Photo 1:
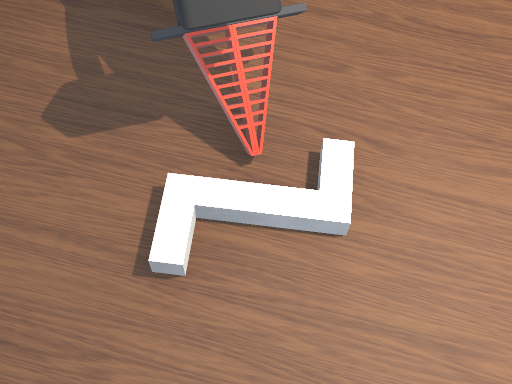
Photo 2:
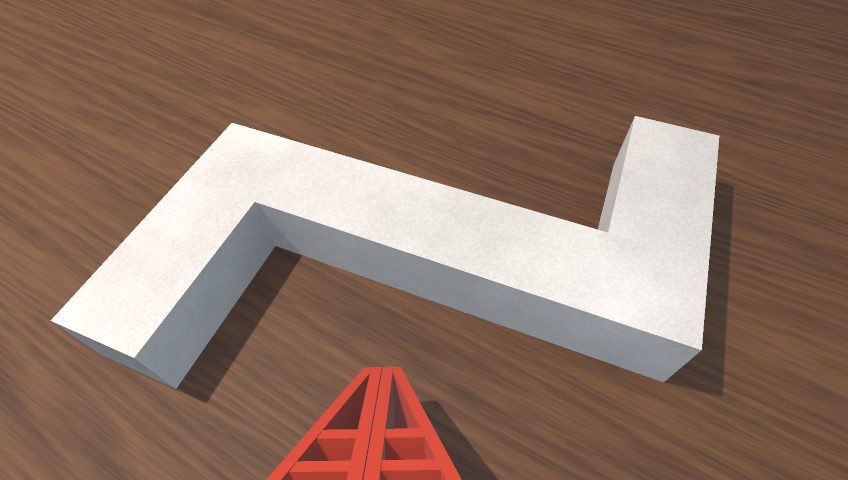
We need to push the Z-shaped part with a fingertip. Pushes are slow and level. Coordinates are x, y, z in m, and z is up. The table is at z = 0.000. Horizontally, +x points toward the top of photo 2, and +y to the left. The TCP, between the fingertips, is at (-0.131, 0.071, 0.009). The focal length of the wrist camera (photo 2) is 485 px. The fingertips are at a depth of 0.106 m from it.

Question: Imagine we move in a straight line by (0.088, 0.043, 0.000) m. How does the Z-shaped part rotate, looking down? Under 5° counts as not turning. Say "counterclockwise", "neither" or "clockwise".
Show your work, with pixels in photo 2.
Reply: The push goes from (383, 398) to (263, 124).
In photo 2, it goes mostly up.
The center of mass is at (426, 239).
The push's line passes left of the center of mass.
Pushing up, left of the center of mass, turns it clockwise.
Answer: clockwise

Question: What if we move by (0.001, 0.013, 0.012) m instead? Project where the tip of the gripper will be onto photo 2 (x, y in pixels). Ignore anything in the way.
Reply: (313, 374)

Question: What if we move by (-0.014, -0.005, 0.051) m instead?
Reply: (387, 384)

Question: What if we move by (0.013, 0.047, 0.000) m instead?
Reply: (184, 345)

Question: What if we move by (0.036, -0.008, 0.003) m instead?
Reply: (421, 252)
